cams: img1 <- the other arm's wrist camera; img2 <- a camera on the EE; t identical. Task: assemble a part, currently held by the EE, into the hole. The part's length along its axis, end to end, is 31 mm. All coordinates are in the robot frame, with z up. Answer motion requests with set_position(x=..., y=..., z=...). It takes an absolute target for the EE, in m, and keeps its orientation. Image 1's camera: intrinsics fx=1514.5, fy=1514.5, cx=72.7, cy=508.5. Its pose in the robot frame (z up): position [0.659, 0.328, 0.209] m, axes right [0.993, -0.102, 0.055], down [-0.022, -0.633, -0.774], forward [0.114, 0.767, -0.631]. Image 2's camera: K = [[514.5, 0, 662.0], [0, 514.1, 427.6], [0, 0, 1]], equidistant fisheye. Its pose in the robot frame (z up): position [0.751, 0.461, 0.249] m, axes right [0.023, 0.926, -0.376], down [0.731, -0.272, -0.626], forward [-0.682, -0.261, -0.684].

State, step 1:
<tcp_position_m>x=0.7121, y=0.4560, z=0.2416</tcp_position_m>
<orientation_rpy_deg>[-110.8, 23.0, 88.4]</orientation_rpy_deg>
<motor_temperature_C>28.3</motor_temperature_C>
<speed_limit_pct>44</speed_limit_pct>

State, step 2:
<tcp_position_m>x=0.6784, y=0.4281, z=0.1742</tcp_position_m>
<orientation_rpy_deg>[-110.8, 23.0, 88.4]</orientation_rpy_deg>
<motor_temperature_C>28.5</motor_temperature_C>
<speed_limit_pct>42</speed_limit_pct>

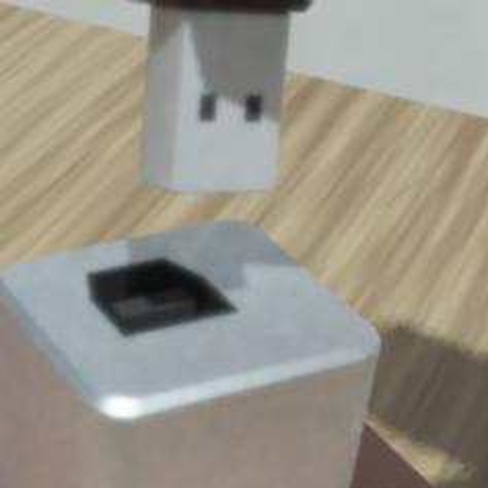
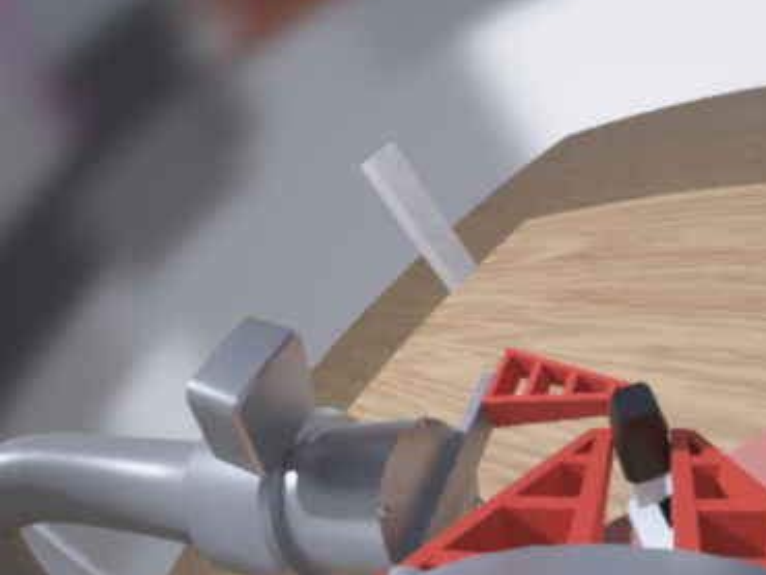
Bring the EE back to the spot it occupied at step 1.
set_position(x=0.7121, y=0.4560, z=0.2416)
